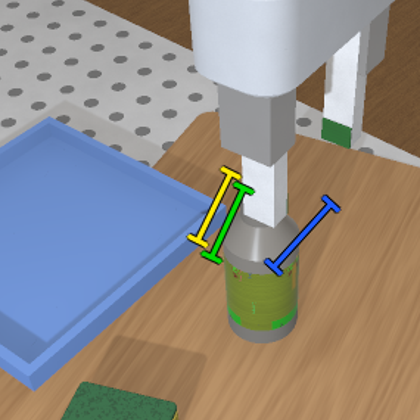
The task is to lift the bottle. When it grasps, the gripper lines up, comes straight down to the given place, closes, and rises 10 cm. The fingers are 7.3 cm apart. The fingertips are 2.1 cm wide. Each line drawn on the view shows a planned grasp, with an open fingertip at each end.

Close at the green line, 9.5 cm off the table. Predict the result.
It slips out of the fingers as they lift.
